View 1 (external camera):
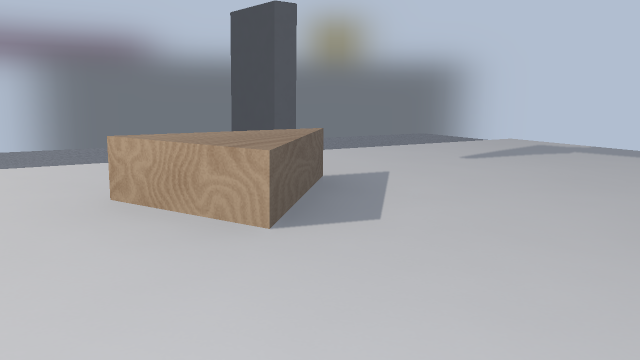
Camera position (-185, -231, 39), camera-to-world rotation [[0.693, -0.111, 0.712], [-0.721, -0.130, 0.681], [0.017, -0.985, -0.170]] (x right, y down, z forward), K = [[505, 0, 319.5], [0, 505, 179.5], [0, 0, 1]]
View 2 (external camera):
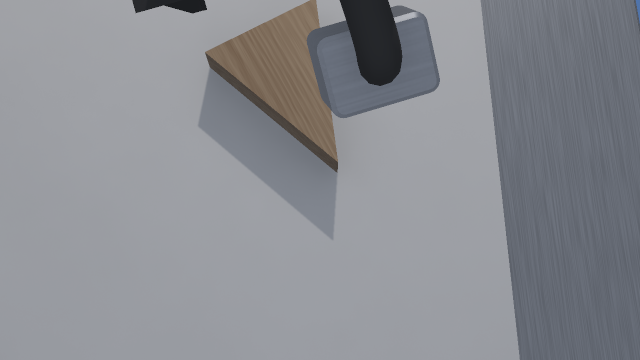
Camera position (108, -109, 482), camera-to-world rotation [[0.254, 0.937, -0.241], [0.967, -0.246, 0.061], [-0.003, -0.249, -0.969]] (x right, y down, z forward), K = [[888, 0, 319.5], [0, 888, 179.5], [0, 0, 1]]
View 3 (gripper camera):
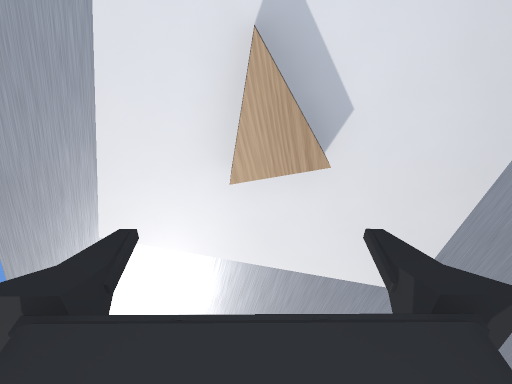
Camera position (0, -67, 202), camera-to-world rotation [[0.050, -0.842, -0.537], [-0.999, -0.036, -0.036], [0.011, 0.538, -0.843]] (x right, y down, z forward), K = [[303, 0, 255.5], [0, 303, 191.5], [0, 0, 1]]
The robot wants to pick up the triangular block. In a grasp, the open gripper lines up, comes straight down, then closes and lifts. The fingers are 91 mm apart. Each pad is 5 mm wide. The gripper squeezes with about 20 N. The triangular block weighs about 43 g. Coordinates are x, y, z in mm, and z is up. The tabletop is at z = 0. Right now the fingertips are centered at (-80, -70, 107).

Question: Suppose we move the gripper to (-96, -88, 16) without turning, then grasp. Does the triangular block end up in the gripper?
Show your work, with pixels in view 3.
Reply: Open fingertips: (211, 164) and (343, 164)
Their height above the table: 16 mm
Way in: clear.
The fingers overlap it by 7 mm from their tips.
Width at the pads: 66 mm
Once gripped, the pads press on it about 5° from head-on.
Weight: about 43 g
Center of mass: (271, 128), 27 mm horizontally from the middle of where it's gripped
The pads can hold that.
Answer: Yes.
